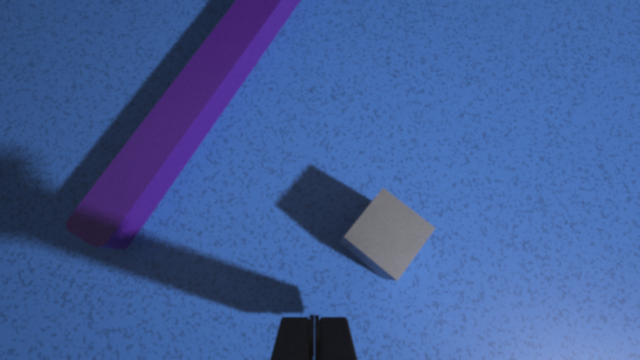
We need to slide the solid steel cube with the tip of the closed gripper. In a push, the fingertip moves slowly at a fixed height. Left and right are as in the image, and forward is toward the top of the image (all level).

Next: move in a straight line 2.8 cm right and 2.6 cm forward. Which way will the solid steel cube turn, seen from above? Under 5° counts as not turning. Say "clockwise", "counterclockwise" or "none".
counterclockwise
